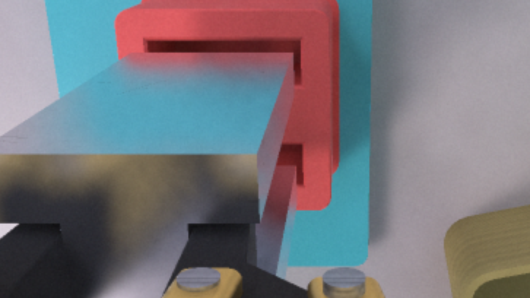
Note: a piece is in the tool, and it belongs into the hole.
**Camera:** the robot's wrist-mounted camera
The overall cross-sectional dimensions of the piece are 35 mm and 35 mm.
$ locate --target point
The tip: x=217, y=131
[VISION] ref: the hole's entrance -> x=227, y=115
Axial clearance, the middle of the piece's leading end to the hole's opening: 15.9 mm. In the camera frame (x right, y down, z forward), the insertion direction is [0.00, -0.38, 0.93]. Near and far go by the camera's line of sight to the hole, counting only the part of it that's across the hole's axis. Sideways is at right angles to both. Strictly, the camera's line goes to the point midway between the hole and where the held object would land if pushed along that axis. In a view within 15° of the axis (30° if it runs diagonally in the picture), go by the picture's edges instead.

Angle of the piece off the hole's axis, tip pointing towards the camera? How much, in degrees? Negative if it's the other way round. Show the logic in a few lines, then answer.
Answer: Tip at x=217, y=131
50 mm back along its center line: x=166, y=219
If it were straight, that would be at x=166, y=217
The difference has a component of 2.3 px farther from the camera
At about 5.67 px/mm, that's 2.3 / 5.67 = 0.4 mm
Its rear end leans asin(0.4 / 50) = 0° that way
Answer: 0

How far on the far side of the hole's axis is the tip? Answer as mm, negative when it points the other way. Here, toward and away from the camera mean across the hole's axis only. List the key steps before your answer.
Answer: Tip at x=217, y=131, hole at x=227, y=115
Gap along the axis ≈ 15.9 mm
Pushed straight in, it lands at x=228, y=113
Its miss has a component of 2.2 px closer to the camera
Scale that way ≈ 3.88 px/mm
Offset = 2.2 / 3.88 = 0.6 mm
Answer: -0.6
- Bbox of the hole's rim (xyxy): [148, 40, 303, 185]
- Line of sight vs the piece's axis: 19 degrees
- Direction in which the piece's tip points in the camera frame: [0.00, -0.38, 0.92]
